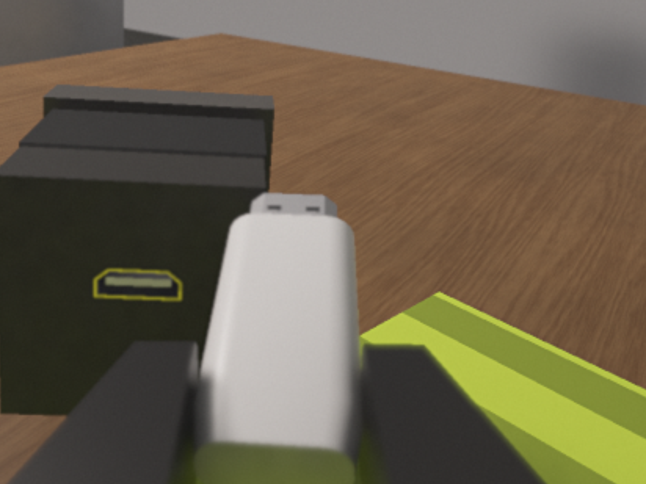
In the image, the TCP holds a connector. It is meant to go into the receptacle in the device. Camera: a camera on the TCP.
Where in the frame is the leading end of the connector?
(294, 204)
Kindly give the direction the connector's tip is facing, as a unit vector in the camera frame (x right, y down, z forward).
[0.08, -0.45, 0.89]
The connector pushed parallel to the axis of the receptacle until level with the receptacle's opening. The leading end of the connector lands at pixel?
(294, 201)
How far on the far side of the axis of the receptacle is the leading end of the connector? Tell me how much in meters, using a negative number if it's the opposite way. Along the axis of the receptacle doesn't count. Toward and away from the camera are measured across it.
-0.018
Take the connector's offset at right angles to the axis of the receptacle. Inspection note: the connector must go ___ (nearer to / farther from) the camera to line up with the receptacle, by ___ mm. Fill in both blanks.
Farther from, 18 mm
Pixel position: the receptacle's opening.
(137, 284)
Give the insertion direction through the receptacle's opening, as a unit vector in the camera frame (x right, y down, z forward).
[-0.03, -0.25, 0.97]
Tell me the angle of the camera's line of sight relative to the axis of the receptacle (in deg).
30°
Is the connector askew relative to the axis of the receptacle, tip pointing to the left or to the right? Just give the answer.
right
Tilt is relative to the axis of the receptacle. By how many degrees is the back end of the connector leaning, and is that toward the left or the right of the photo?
5°, toward the left.
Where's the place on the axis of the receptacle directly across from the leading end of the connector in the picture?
(136, 288)
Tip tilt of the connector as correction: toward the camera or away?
As correction, the tip should be tilted 13° away from the camera.
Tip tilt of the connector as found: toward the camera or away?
As found, the tip is tilted 13° toward the camera.
